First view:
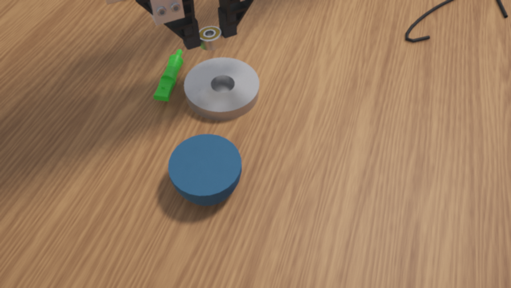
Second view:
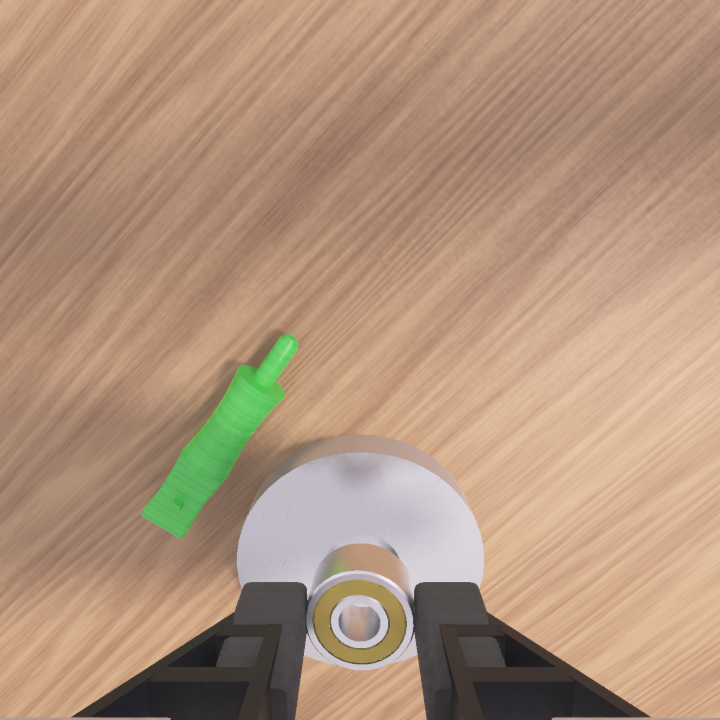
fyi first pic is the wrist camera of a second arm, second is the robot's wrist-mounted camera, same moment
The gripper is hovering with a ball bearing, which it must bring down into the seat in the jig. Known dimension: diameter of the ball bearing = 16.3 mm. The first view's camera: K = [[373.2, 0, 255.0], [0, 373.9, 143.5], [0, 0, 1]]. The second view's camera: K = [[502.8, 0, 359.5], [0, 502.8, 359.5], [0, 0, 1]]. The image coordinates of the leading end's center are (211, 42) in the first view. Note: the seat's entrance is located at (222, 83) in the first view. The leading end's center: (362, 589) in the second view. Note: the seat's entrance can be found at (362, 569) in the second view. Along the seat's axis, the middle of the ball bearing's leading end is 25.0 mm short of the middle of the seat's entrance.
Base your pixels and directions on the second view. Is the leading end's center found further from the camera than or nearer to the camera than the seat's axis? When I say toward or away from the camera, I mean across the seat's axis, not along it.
Nearer
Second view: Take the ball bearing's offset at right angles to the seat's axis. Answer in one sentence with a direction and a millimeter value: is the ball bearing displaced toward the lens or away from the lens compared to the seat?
It is displaced 15.1 mm toward the lens.
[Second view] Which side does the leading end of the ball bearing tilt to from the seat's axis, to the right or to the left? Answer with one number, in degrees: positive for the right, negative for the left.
4
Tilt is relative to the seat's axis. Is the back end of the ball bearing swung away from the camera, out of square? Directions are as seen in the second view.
No
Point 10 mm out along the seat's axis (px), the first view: (221, 73)
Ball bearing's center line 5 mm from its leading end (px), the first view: (210, 36)
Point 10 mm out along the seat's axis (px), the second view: (362, 602)
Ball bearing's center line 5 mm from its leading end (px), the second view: (360, 610)
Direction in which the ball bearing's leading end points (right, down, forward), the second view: [0.06, -0.17, 0.98]
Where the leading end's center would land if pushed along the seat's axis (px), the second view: (361, 507)
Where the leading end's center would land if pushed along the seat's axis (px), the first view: (214, 70)
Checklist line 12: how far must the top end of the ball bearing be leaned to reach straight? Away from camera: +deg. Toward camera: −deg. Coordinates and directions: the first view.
-3°
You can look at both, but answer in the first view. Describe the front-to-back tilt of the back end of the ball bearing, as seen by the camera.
Leaning away from the camera
